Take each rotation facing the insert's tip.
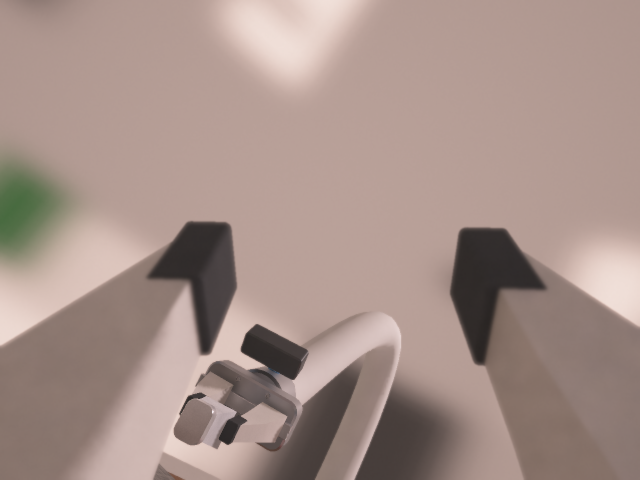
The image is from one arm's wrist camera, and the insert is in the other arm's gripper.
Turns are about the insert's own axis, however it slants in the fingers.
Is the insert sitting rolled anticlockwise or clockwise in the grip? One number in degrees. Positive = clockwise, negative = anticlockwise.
-3
